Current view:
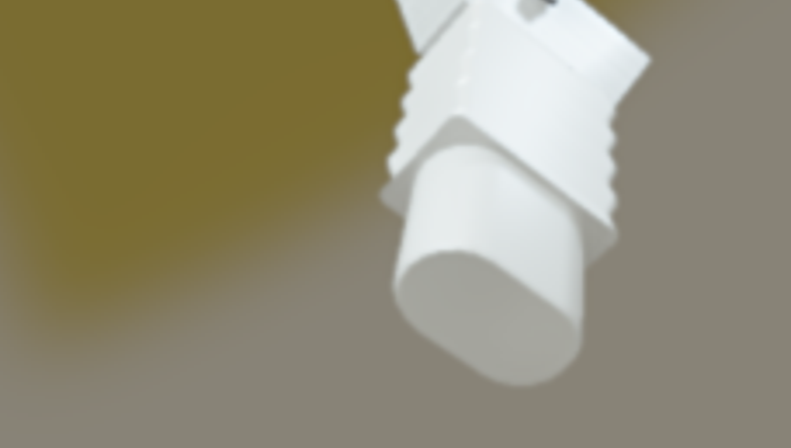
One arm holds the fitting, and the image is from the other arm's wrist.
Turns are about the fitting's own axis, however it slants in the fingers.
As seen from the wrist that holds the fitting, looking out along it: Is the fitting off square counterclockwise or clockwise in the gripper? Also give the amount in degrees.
counterclockwise, 6 deg

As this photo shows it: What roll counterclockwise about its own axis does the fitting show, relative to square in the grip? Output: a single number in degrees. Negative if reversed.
-6

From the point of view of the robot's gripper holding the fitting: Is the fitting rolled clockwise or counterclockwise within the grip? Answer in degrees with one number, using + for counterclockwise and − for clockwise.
6

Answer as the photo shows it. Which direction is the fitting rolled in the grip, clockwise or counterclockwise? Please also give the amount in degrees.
clockwise, 6 deg
